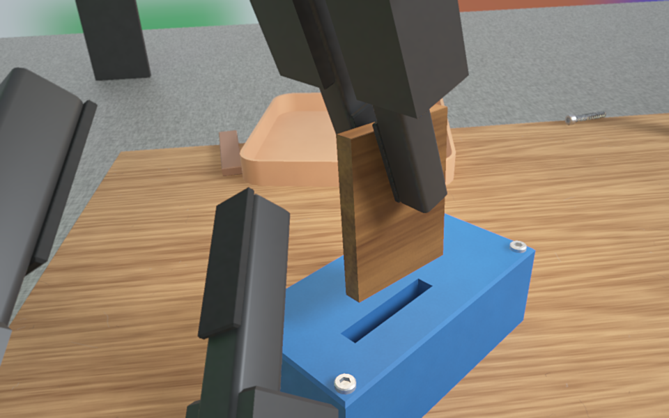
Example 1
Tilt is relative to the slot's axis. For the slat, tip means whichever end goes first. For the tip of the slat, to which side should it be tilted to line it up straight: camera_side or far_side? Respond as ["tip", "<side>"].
["tip", "far_side"]
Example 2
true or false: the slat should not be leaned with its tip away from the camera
false
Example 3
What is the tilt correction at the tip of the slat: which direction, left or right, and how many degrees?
Left, 2°
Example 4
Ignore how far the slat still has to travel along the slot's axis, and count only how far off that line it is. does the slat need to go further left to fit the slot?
yes
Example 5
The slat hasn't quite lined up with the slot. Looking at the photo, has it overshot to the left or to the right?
It has overshot to the right.
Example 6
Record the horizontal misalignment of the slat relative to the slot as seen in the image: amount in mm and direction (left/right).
3 mm right
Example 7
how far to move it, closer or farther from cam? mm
closer, 3 mm
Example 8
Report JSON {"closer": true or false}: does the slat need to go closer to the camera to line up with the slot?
{"closer": true}
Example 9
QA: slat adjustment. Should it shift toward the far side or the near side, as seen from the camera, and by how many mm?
Near side, 3 mm
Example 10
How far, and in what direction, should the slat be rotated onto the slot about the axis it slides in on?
4 degrees counterclockwise
